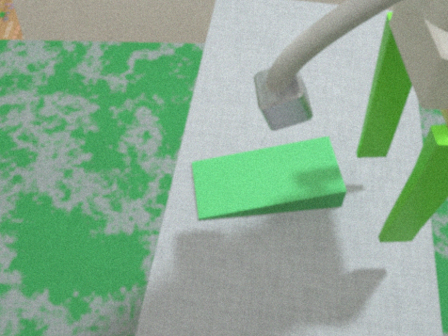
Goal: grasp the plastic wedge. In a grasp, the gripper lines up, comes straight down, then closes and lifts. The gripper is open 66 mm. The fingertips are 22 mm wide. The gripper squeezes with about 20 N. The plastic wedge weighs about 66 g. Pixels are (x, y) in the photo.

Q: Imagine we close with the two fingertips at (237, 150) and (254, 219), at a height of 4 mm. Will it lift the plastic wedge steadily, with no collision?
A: Yes.
